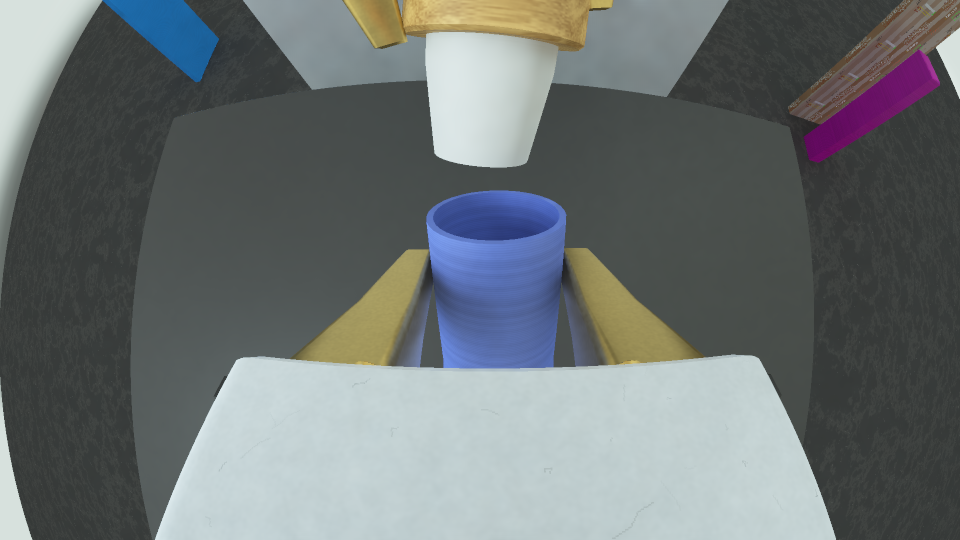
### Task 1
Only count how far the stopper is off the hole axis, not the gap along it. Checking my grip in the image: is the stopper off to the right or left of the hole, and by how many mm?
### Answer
Left, 3.1 mm
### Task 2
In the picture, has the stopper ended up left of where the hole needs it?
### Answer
Yes
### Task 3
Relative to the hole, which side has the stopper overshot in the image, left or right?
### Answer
Left
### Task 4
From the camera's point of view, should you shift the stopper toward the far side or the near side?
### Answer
The near side
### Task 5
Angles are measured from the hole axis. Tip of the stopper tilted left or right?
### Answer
Left
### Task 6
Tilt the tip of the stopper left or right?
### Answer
Right
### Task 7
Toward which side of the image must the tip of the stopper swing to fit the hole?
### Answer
Right
